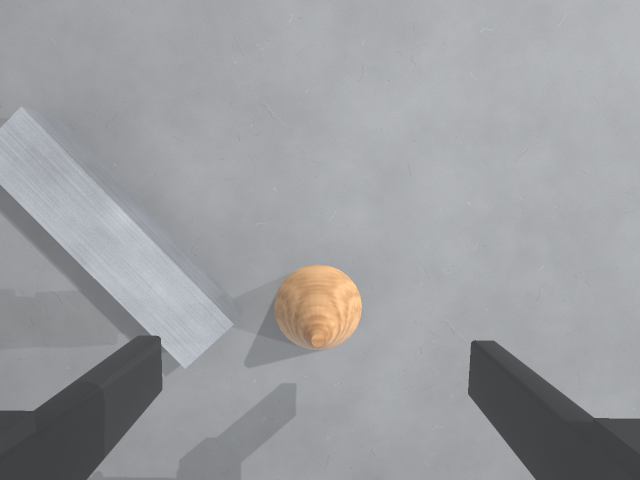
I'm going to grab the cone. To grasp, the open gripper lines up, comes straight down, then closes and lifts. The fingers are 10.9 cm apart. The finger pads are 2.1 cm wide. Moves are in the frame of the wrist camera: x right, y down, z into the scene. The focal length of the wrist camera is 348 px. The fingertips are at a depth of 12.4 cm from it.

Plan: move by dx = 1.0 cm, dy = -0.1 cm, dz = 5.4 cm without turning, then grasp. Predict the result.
It's held firmly, and lifts cleanly.
